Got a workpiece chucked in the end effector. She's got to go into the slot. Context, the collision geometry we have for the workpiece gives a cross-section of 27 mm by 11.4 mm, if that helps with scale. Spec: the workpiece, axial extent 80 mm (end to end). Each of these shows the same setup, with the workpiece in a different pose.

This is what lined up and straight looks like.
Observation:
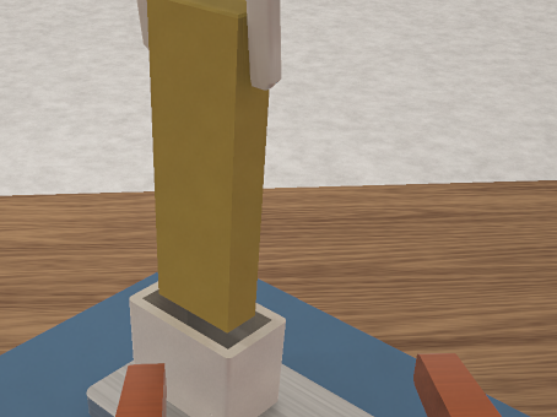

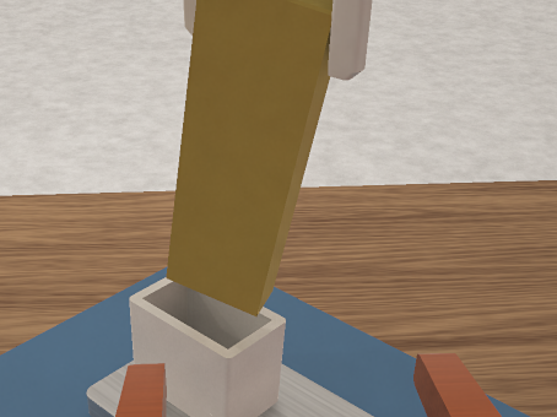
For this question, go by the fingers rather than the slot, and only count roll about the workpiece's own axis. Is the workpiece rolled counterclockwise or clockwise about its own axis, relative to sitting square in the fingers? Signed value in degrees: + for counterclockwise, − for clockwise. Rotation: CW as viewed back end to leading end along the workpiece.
17.2

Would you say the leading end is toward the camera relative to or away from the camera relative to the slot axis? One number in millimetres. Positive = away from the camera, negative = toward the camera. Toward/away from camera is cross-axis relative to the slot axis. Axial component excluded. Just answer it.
-3.7

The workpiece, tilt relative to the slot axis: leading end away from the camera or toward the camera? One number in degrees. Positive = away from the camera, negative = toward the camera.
10.3

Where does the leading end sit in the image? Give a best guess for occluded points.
(219, 286)

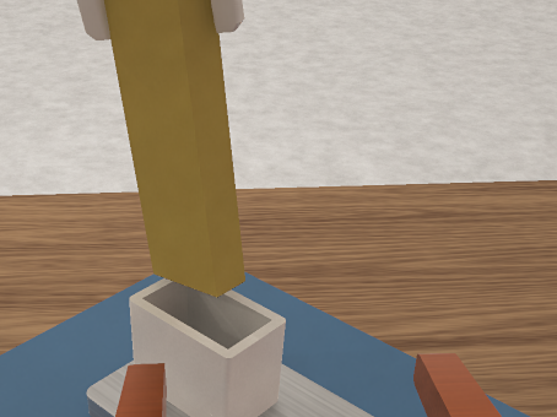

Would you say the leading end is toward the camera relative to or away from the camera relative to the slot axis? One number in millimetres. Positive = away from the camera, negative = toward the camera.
8.1

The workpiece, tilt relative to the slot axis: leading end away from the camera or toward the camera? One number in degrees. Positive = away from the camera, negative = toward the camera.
-6.9

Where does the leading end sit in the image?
(198, 278)

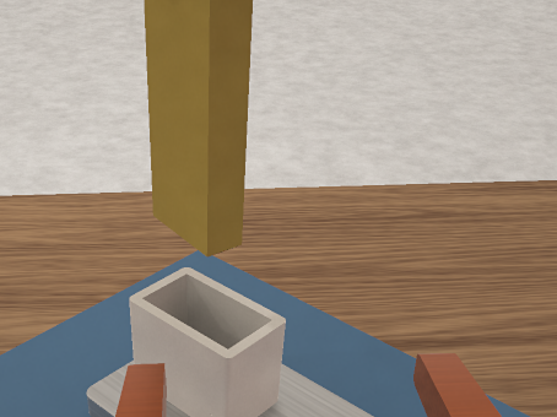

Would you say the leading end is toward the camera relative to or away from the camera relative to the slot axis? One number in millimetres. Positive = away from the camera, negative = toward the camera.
9.1

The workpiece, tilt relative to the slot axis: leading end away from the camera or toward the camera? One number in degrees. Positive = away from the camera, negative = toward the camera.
0.0

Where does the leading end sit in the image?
(196, 231)

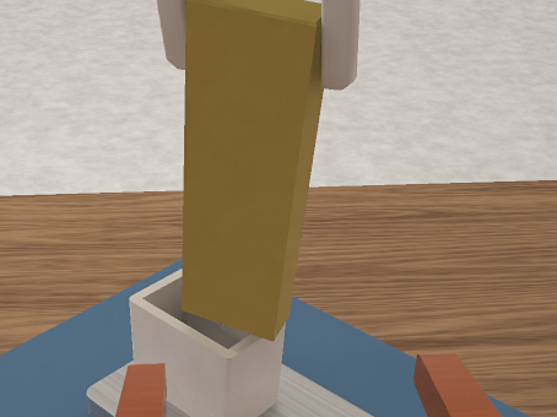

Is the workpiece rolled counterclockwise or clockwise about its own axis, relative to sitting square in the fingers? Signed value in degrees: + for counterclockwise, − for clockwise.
-0.1

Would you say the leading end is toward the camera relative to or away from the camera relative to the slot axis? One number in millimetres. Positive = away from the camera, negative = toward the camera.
-8.7

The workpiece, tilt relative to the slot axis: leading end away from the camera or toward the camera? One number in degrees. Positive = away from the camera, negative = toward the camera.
4.6

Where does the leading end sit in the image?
(235, 314)

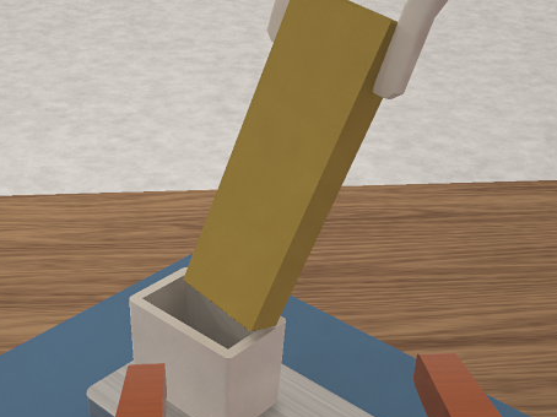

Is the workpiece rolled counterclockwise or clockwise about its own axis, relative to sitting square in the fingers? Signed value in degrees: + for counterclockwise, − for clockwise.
0.0

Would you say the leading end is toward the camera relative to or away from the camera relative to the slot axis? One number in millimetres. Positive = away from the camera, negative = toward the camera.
-2.5

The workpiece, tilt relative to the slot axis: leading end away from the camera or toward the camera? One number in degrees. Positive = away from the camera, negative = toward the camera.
-9.5

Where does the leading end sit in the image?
(228, 303)

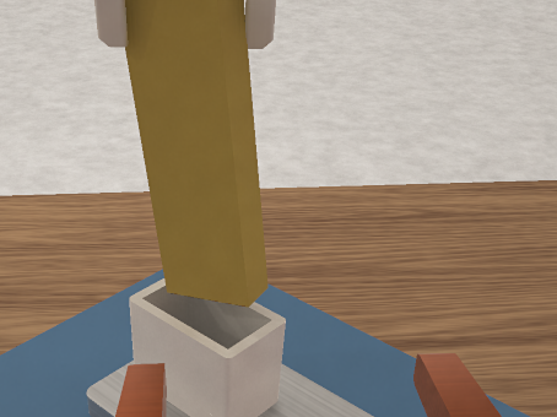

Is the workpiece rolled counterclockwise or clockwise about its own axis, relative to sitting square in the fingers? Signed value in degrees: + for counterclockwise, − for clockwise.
-29.8

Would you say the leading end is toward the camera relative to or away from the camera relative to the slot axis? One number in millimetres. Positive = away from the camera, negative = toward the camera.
2.9

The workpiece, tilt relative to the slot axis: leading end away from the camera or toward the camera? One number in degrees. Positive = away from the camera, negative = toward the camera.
-6.4

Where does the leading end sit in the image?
(217, 291)

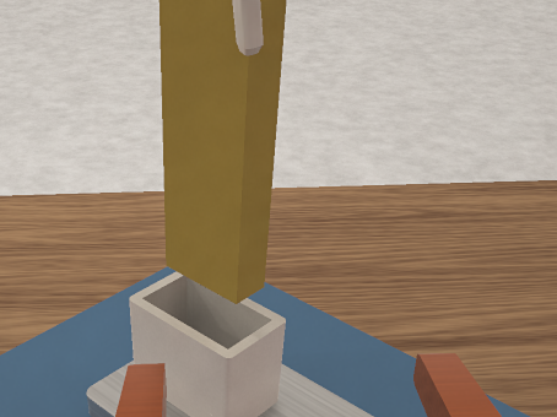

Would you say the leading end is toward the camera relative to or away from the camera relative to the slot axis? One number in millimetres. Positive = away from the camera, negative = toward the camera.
2.5

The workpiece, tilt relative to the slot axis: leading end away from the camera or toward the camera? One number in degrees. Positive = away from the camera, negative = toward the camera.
0.3

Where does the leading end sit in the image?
(214, 277)
